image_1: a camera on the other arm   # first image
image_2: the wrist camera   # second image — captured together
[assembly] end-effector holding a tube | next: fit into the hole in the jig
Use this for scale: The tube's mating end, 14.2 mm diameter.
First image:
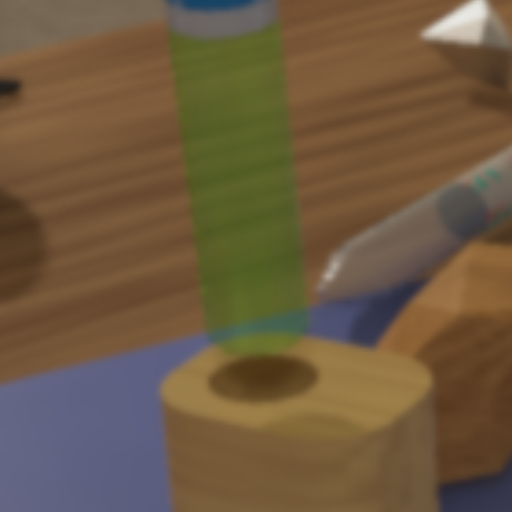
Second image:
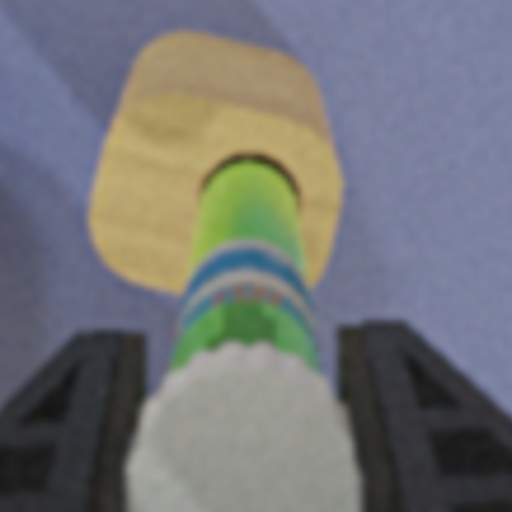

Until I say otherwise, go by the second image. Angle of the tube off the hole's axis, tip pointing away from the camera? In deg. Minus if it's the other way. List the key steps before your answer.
Tip at [248, 213]
50 mm back along its center line: [246, 316]
If it were straight, that would be at [250, 367]
The difference has a component of 49.8 px toward the camera
At about 9.69 px/mm, that's 49.8 / 9.69 = 5.1 mm
Its tail end leans asin(5.1 / 50) = 6° that way, so its tip points away from the camera
So: +6

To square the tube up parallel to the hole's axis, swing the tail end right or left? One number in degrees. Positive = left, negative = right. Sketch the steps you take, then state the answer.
Tip at [248, 213]
50 mm back along its center line: [246, 316]
If it were straight, that would be at [250, 367]
The difference has a component of 3.3 px left
At about 9.31 px/mm, that's 3.3 / 9.31 = 0.4 mm
Its tail end leans asin(0.4 / 50) = 0° that way
So: 0

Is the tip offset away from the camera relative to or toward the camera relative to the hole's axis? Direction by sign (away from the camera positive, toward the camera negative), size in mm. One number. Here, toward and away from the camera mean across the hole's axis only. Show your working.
The second image: tip at [248, 213], hole at [249, 205]
The first image: tip at [258, 332], hole at [263, 378]
Let g be the gap along the axis, d the offset away from the second image's camera, and s the offset to the right in the second image
s ≈ -0.3 mm
In the second image it looks 1.1 mm out along the axis: 0.3 g + 0.95 d = 1.1
In the first image it looks 6.4 mm out along the axis: 0.9 g + 0.4 d + 0.15 s = 6.4
Solving: g = 7.7 mm, d = -1.3 mm
So: -1.3
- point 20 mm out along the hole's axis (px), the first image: [253, 247]
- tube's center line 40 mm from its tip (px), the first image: [228, 67]
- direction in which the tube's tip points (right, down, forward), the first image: [0.05, 0.87, 0.49]
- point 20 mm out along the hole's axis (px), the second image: [250, 253]
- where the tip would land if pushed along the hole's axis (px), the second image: [247, 196]
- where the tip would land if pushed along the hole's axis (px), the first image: [262, 382]

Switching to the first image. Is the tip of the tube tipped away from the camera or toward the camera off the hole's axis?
away

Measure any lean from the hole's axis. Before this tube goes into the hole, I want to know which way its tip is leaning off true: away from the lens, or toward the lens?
Away from the lens
